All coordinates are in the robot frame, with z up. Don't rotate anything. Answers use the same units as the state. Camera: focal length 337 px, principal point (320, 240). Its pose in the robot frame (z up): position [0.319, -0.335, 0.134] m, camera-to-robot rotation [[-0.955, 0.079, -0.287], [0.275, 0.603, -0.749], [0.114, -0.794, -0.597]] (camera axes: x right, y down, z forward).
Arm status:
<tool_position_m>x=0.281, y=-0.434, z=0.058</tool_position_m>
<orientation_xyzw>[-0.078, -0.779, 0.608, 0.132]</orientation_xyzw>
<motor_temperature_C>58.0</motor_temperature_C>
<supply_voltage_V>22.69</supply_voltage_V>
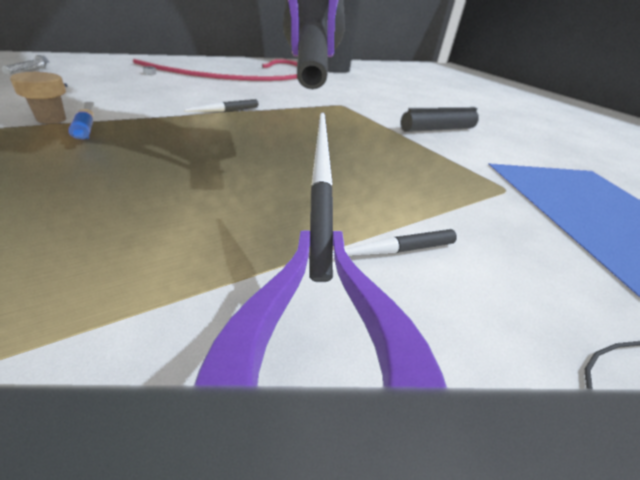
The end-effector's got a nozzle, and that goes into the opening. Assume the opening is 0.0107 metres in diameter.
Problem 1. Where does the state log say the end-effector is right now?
x=0.281, y=-0.434, z=0.058
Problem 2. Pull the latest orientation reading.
[-0.078, -0.779, 0.608, 0.132]
